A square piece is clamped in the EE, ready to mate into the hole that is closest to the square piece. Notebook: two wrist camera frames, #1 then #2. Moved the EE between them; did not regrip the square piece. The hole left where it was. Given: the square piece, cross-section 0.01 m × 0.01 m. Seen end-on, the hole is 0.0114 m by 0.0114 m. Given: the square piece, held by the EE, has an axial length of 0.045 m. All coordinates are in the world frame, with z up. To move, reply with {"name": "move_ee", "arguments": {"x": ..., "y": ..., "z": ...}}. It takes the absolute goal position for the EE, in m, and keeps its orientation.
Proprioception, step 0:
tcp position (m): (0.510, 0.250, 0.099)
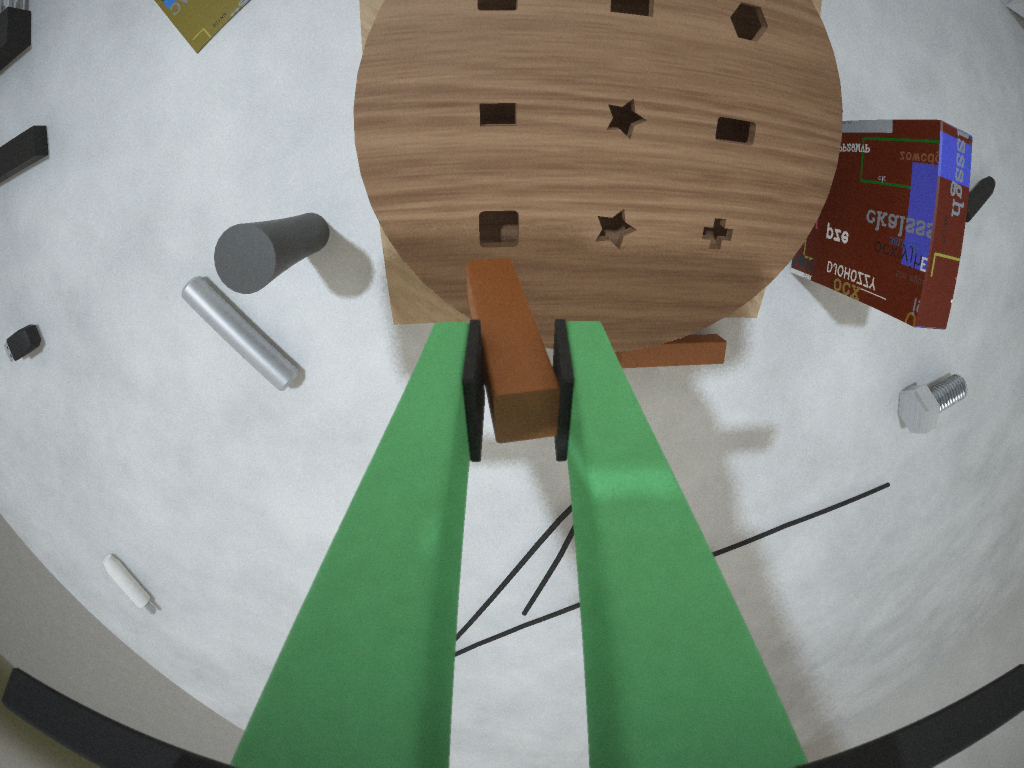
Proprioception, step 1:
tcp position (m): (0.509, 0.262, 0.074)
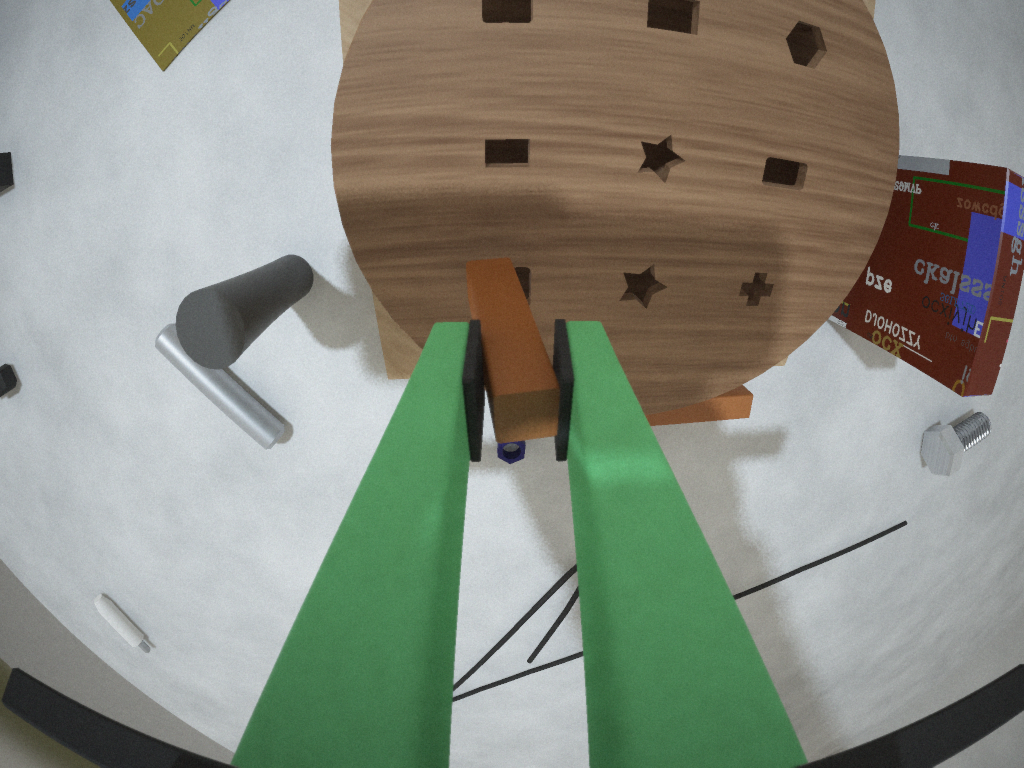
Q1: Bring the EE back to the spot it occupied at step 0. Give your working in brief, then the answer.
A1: Now at (0.509, 0.262, 0.074)
Move by (0.001, -0.012, 0.025)
x: 0.509 + 0.001 = 0.510
y: 0.262 - 0.012 = 0.250
z: 0.074 + 0.025 = 0.099
Answer: {"name": "move_ee", "arguments": {"x": 0.510, "y": 0.250, "z": 0.099}}
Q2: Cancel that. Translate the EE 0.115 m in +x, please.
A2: {"name": "move_ee", "arguments": {"x": 0.624, "y": 0.262, "z": 0.074}}
